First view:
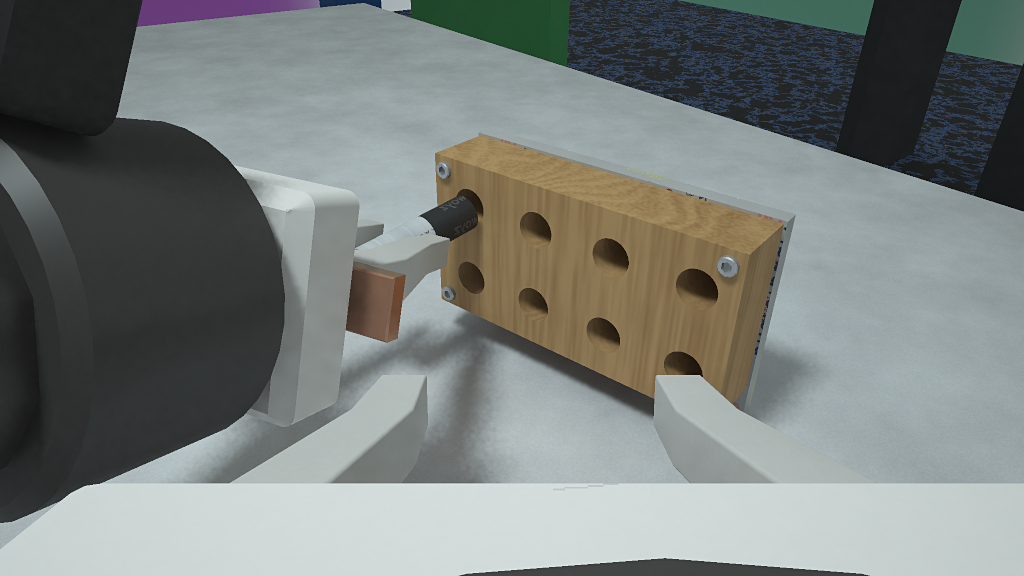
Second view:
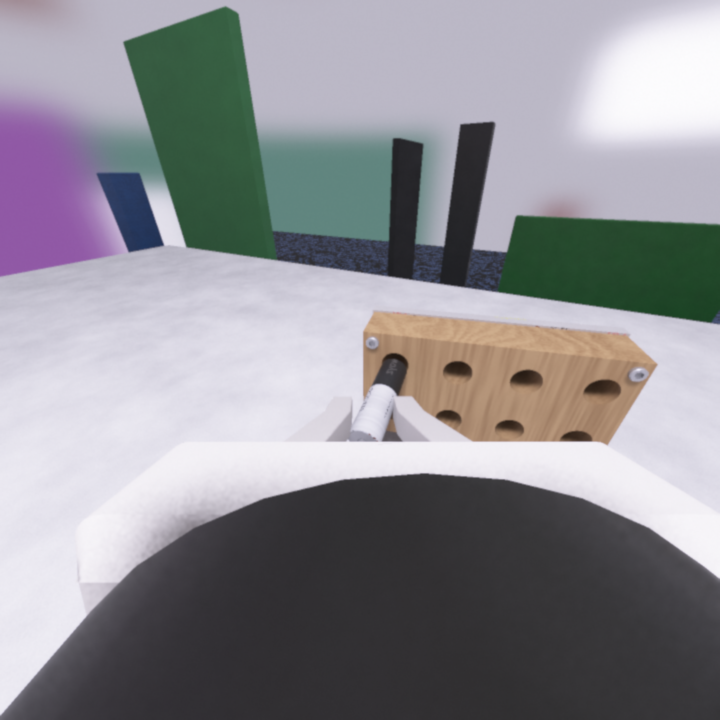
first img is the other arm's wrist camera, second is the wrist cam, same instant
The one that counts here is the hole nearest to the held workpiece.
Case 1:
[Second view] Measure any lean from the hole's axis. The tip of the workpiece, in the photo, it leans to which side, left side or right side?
right
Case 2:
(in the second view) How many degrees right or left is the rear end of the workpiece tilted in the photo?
4° left.
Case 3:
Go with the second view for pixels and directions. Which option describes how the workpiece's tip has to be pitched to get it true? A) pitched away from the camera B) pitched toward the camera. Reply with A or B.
A
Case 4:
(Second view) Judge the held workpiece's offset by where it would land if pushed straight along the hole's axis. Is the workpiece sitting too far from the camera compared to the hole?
Yes
